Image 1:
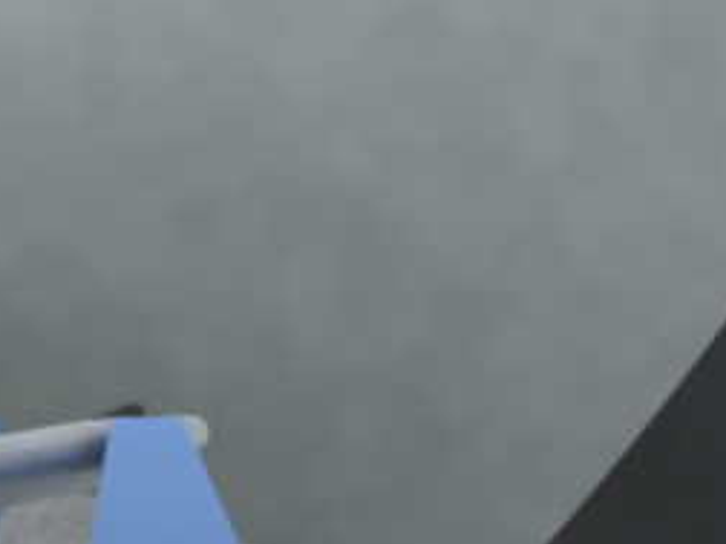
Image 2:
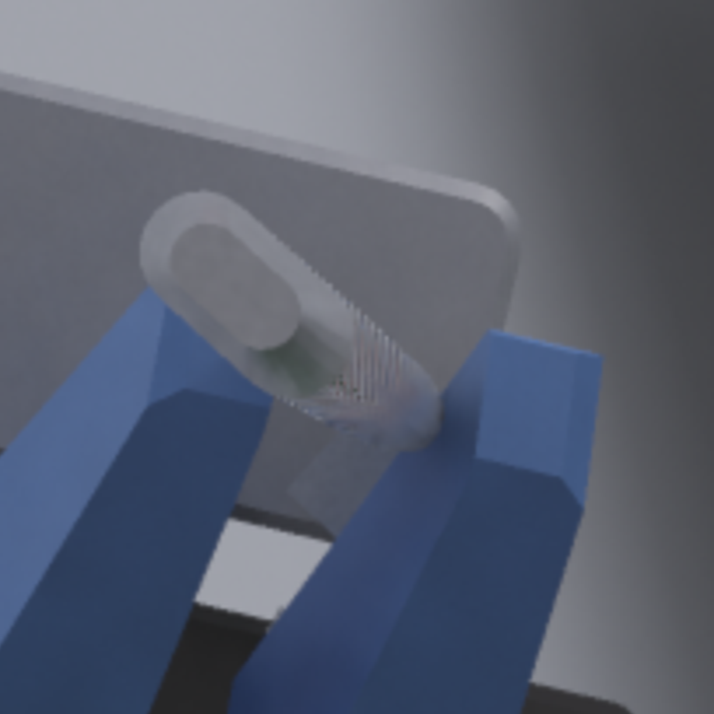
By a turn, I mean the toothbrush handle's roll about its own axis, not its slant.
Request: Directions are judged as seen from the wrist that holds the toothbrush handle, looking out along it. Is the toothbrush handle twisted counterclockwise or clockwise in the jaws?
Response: Counterclockwise
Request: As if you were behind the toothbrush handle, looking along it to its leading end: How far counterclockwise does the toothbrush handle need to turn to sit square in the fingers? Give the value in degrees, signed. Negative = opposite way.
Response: -30
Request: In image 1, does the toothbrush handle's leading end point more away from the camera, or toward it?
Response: Away
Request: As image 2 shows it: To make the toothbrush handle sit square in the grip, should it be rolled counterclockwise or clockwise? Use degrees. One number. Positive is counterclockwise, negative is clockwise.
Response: 30
